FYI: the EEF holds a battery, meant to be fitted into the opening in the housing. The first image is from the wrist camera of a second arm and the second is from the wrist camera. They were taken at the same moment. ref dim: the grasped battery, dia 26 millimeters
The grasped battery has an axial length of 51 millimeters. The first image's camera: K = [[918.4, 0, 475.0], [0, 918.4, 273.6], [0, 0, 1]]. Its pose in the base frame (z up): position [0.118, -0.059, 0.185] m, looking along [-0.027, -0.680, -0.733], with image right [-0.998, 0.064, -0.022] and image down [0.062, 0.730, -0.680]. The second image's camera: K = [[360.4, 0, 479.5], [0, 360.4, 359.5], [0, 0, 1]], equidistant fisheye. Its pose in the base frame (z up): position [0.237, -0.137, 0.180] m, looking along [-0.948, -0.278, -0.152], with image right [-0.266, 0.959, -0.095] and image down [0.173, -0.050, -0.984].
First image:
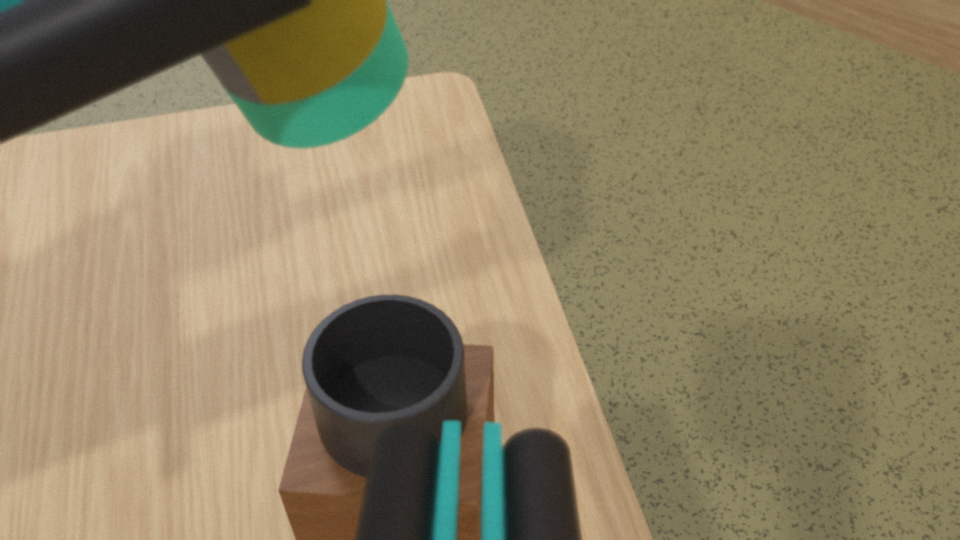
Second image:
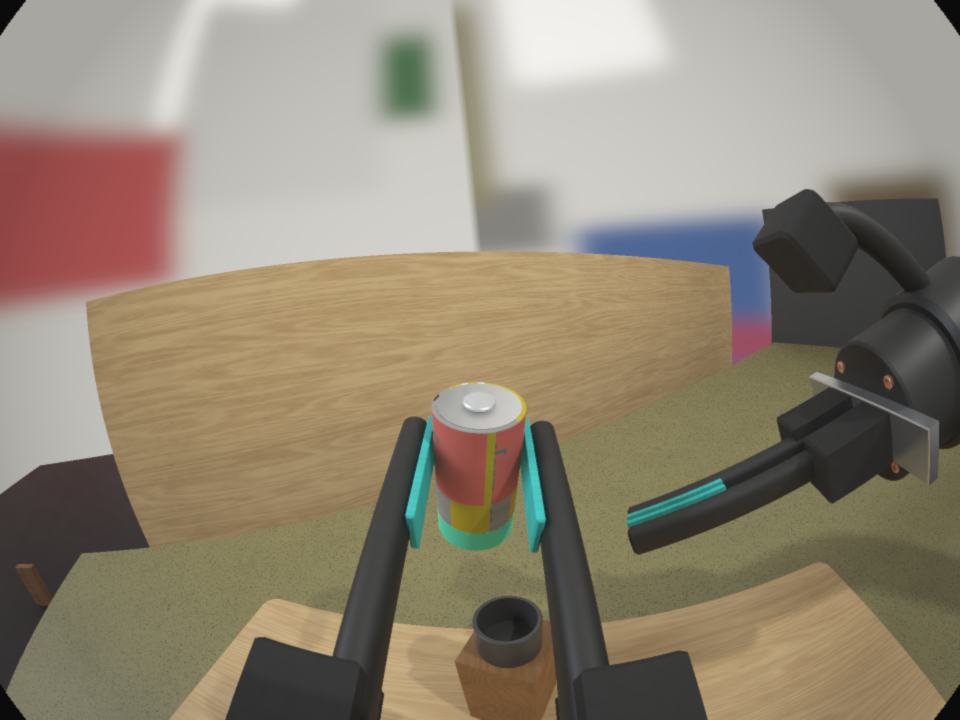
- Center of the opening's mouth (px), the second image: (507, 618)
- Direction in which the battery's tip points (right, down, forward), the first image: [0.24, 0.50, 0.83]
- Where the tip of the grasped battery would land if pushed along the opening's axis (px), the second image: (488, 621)
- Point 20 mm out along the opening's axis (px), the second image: (504, 588)
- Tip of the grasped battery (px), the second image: (475, 522)
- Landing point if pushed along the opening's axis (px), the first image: (367, 323)
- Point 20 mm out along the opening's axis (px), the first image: (371, 281)
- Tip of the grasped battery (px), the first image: (325, 80)
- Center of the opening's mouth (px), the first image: (382, 353)
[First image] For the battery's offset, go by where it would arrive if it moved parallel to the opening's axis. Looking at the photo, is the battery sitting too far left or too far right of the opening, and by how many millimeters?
Too far left, 2 mm
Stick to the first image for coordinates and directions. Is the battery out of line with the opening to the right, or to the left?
left
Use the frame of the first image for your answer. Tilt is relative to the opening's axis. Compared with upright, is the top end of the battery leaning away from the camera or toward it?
toward
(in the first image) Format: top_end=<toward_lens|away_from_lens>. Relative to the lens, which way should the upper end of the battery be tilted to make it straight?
top_end=away_from_lens
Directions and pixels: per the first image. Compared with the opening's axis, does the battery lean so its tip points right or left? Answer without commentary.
Right
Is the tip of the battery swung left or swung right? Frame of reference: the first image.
It's swung right.
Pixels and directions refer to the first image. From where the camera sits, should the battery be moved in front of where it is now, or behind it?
in front
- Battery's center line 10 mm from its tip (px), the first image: (298, 31)
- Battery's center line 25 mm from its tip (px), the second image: (477, 471)
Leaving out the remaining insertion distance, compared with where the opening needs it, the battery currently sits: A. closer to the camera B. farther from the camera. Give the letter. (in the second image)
A
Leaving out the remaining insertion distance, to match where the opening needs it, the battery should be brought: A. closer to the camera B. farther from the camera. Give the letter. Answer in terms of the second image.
B
